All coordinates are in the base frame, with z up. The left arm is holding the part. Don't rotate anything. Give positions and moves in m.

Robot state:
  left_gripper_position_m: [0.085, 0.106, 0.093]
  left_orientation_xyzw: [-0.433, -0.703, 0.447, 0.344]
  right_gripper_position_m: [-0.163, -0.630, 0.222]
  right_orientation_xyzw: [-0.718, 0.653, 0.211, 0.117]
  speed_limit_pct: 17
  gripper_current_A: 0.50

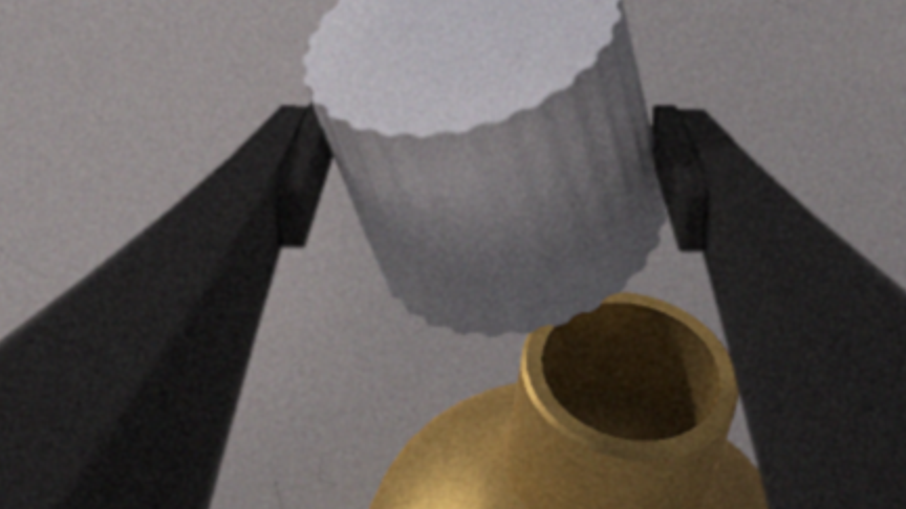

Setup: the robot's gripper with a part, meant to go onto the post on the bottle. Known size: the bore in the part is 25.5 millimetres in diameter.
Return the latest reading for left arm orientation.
[-0.433, -0.703, 0.447, 0.344]
